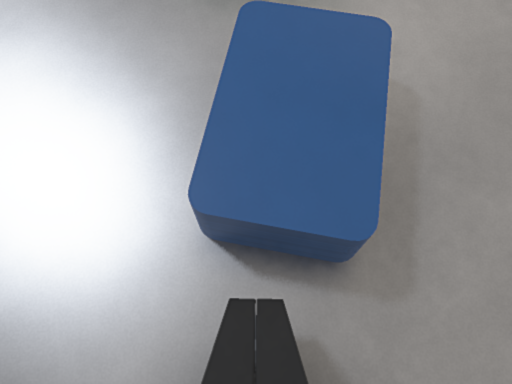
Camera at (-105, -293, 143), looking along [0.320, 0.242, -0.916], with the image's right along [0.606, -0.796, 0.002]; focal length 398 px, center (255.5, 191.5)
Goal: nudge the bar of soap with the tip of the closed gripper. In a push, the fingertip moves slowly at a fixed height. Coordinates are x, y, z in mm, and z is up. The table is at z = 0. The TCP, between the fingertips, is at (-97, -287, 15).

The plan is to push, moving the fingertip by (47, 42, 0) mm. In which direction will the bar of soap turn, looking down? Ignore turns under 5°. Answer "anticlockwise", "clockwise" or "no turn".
clockwise

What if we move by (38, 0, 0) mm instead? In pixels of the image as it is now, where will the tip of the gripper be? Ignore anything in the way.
(325, 234)
